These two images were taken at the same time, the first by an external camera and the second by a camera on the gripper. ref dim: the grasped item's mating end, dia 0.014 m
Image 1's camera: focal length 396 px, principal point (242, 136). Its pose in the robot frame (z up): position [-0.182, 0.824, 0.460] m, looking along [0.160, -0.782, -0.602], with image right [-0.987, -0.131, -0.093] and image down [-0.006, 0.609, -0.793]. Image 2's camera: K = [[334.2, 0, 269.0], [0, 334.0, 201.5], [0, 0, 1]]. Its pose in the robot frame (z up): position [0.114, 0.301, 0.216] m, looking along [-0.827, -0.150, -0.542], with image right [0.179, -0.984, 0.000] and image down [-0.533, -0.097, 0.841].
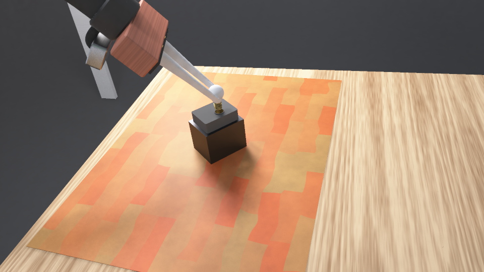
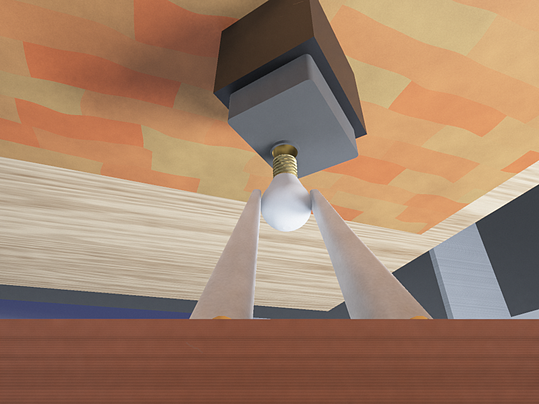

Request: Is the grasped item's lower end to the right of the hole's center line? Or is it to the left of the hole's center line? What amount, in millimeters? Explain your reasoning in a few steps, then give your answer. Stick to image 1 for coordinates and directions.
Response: Leading end at (218, 108), hole at (219, 111)
Gap along the axis ≈ 6.8 mm
Pushed straight in, it lands at (218, 111)
Its miss has a component of 0.3 px to the left
Scale that way ≈ 0.58 px/mm
Offset = 0.3 / 0.58 = 0.5 mm
Answer: left, 0.5 mm
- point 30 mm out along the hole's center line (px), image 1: (217, 96)
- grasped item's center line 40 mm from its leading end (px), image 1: (215, 88)
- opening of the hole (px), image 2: (285, 153)
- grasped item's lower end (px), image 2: (284, 161)
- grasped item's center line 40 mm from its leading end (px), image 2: (286, 221)
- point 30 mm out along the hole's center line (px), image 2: (286, 195)
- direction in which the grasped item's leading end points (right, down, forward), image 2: [0.00, -0.84, 0.55]
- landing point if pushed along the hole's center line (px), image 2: (284, 152)
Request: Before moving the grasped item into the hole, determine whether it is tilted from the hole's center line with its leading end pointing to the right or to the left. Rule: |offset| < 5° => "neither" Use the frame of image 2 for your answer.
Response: neither
